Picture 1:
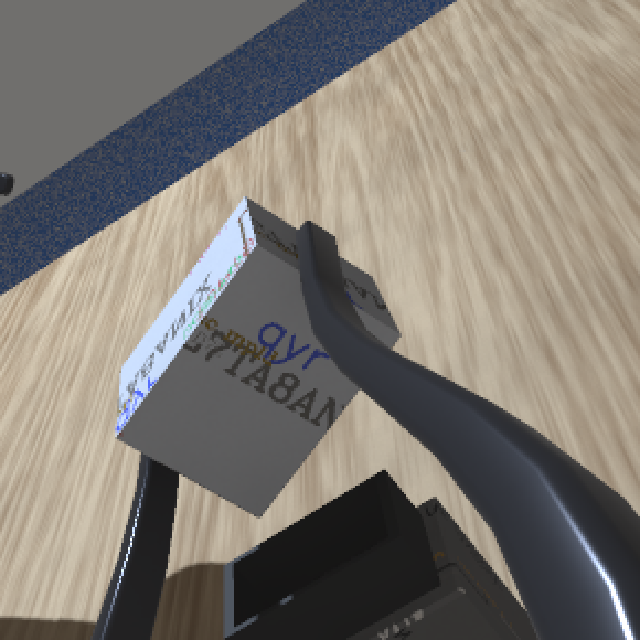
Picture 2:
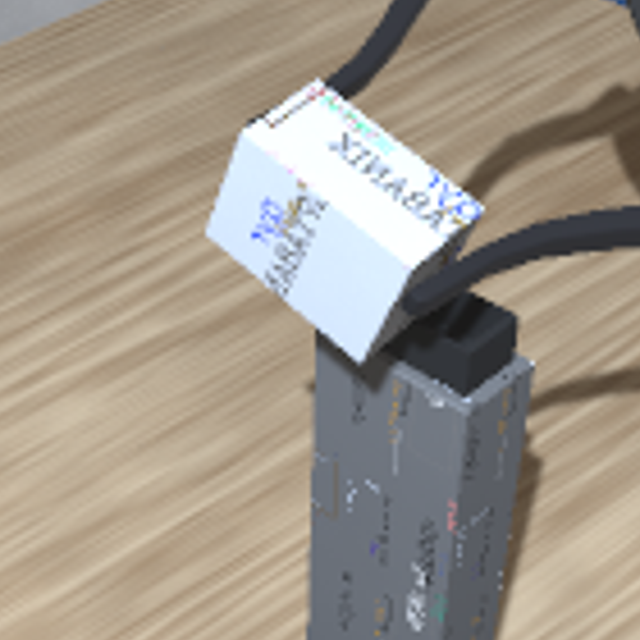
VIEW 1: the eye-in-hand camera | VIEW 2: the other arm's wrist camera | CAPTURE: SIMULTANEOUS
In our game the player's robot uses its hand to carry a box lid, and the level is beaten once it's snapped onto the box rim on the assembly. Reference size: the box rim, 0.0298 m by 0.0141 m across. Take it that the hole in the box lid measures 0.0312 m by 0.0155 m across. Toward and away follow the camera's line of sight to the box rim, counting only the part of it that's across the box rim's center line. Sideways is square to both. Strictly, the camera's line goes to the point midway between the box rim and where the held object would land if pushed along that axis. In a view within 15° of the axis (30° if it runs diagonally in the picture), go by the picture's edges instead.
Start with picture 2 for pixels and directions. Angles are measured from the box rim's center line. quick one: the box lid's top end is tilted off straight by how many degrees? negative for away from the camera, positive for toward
+11°

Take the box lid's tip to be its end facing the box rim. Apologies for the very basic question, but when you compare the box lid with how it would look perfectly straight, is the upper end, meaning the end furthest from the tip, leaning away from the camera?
No

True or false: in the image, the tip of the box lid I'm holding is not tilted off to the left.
False

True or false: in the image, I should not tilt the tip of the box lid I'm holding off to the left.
True

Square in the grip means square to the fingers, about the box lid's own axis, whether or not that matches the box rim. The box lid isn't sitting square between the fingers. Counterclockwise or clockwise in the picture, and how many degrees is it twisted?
Counterclockwise, 7°

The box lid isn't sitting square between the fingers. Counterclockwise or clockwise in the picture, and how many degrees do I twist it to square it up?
Clockwise, 7°

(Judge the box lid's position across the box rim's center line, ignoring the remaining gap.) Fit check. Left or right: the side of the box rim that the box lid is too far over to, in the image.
Left

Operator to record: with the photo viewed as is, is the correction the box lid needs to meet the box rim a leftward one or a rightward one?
Rightward

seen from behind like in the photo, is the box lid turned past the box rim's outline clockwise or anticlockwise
anticlockwise

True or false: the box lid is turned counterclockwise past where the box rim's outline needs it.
True

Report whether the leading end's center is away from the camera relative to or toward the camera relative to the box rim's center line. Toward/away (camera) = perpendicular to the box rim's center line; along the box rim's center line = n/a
toward

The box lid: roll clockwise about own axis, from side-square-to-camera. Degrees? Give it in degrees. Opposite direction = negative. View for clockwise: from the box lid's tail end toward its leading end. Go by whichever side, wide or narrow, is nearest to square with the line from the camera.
21

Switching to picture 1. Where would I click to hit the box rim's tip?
(306, 551)

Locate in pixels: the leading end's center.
(319, 393)

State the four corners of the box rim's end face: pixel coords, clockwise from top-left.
(223, 565), (384, 468), (400, 535), (223, 639)

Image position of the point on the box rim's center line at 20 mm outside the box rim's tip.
(225, 456)

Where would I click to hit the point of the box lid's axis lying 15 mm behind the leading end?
(241, 346)

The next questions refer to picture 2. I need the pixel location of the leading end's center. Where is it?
(317, 270)

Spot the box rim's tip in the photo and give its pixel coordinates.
(427, 298)

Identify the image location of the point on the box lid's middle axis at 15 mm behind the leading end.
(342, 214)

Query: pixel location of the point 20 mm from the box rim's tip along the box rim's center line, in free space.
(435, 207)

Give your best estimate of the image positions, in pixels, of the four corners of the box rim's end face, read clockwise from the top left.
(338, 281), (388, 248), (519, 316), (470, 354)

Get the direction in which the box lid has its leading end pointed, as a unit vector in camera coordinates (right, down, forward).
[-0.17, 0.58, 0.80]

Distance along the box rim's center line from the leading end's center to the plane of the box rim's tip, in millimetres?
10.3 mm

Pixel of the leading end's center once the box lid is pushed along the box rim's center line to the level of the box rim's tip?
(315, 315)

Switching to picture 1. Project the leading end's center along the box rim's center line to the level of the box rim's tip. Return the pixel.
(356, 438)

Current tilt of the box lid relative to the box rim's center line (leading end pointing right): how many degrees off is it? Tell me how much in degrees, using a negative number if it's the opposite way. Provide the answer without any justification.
19

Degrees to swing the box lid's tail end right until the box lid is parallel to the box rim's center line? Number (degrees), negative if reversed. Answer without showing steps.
19

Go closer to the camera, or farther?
Closer.
